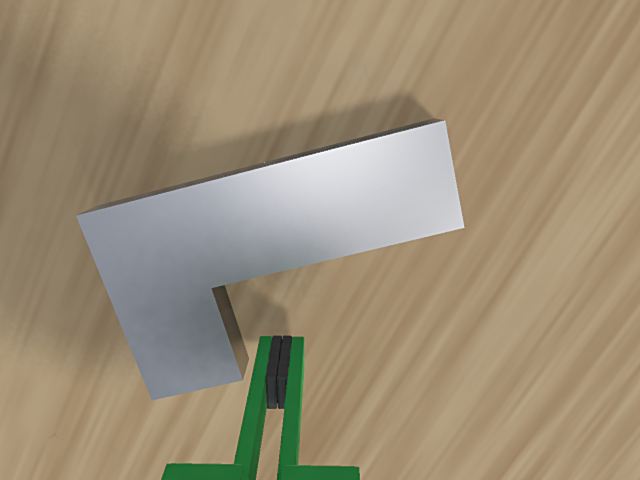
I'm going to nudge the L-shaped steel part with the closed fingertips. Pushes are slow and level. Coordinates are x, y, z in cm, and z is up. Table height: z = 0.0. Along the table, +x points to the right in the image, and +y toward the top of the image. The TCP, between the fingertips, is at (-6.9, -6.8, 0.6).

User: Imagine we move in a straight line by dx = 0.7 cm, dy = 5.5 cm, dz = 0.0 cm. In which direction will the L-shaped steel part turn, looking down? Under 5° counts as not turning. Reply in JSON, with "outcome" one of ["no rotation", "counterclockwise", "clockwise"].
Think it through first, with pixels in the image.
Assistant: The push goes from (282, 349) to (309, 125).
In the image, it goes mostly up.
The center of mass is at (251, 245).
The push's line passes right of the center of mass.
Pushing up, right of the center of mass, turns it counterclockwise.
Answer: {"outcome": "counterclockwise"}

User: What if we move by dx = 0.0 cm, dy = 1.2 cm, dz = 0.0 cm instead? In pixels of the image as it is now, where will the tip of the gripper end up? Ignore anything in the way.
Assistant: (281, 303)

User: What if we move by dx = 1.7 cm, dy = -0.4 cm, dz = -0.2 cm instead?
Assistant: (350, 358)

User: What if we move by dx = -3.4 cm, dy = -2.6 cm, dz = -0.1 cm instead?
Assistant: (160, 432)

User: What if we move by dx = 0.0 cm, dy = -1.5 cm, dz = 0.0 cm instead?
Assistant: (283, 401)
